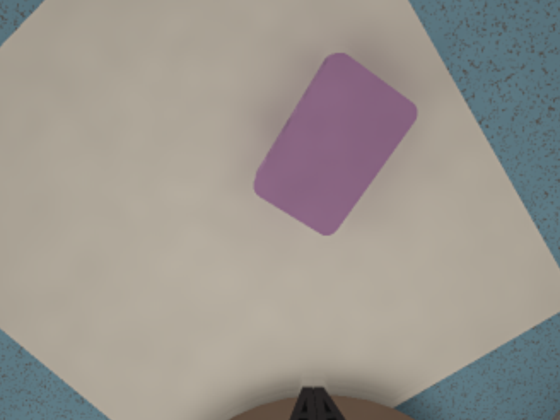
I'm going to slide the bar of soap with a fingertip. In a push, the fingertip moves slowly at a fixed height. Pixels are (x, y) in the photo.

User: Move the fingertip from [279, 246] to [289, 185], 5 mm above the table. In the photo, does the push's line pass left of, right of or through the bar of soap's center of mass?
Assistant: Left of it

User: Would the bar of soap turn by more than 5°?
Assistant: Yes.
